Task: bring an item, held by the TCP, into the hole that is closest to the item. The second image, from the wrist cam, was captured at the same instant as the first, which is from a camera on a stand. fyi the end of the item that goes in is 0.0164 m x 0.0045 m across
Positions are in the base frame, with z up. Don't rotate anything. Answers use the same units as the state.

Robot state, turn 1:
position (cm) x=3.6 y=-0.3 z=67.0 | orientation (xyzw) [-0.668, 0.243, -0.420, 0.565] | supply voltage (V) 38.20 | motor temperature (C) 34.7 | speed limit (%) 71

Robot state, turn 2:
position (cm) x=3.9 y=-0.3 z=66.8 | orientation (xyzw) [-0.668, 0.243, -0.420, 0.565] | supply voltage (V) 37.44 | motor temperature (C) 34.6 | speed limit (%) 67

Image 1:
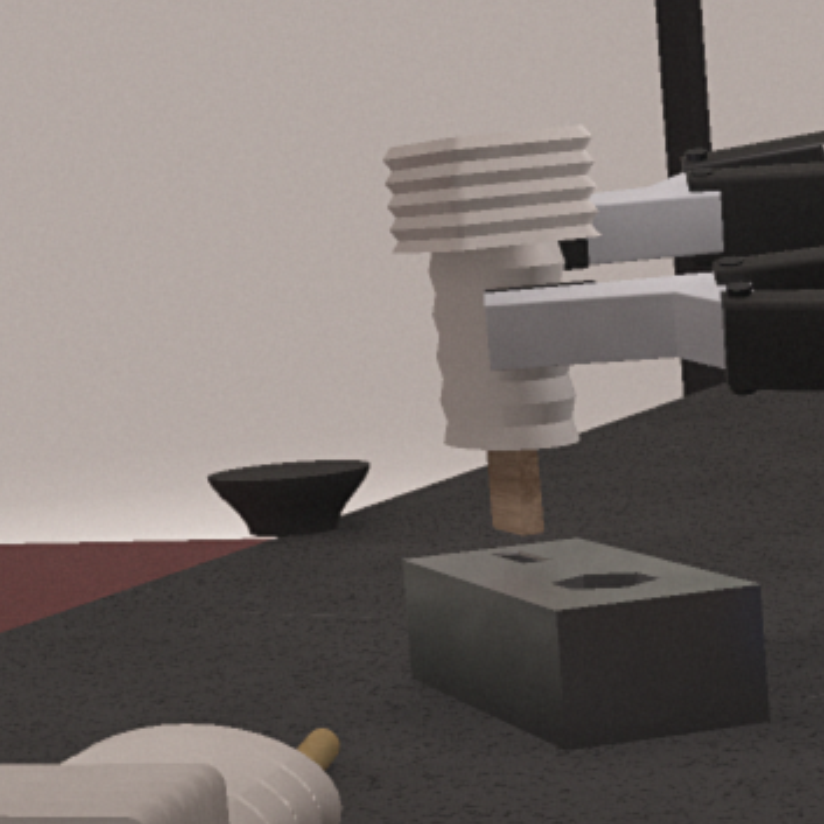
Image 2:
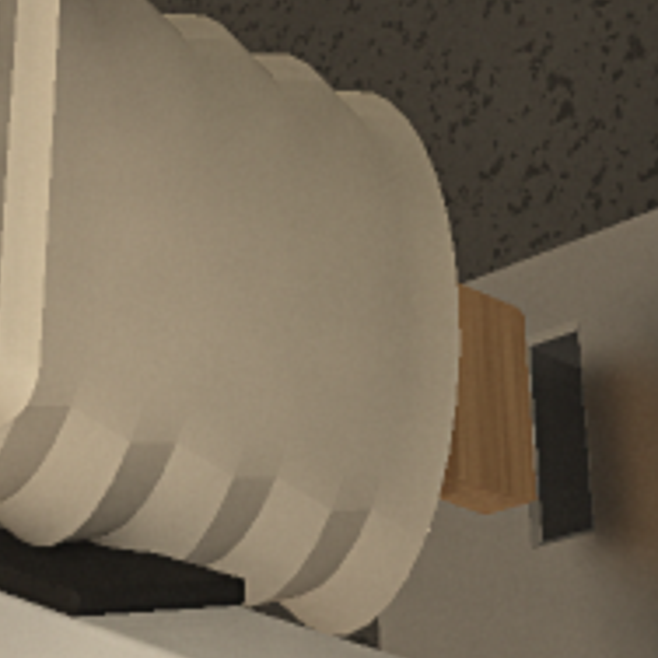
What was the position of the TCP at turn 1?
x=3.6 y=-0.3 z=67.0
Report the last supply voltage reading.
37.44 V
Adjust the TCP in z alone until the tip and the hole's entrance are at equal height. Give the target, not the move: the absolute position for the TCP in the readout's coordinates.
x=3.9 y=-0.3 z=66.3
